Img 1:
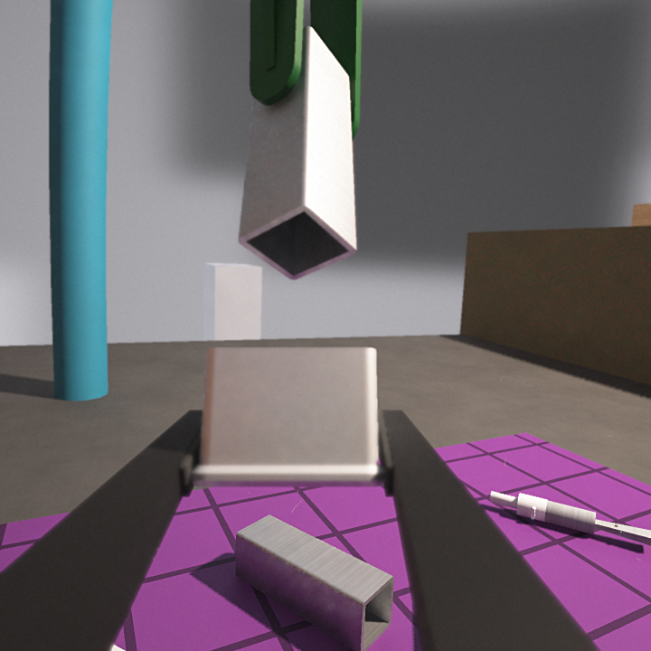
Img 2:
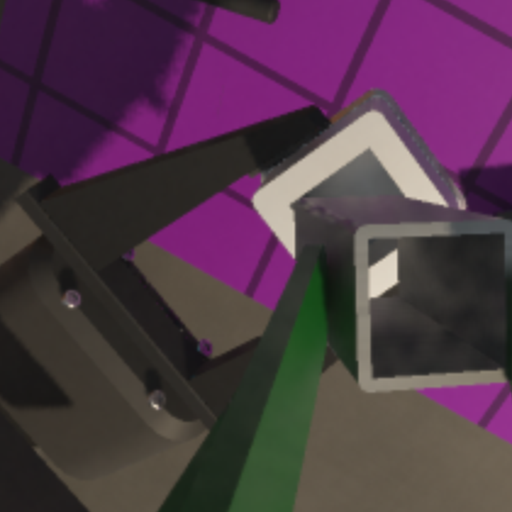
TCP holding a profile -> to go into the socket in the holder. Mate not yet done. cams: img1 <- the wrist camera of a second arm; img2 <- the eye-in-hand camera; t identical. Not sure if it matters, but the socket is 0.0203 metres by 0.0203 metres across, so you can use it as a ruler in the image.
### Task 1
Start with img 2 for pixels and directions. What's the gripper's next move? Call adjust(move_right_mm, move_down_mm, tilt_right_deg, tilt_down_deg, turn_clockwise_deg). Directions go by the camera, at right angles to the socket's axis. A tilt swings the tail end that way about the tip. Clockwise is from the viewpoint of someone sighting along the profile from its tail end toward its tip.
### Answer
adjust(0.0, 0.0, -13, 10, -36)
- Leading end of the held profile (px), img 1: [298, 246]
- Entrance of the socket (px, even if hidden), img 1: [296, 360]
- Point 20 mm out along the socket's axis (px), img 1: [297, 272]
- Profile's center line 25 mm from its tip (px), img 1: [300, 167]
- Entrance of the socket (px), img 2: [358, 216]
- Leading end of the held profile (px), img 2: [351, 252]
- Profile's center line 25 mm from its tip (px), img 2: [378, 268]
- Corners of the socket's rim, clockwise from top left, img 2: [288, 205], [369, 147], [428, 227], [348, 282]
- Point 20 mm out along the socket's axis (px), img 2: [353, 242]
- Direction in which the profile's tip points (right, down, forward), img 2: [-0.22, -0.09, 0.97]
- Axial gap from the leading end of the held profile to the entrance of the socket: 0.026 m
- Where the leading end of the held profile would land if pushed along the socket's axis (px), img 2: [358, 216]
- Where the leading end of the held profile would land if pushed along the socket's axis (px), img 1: [296, 360]
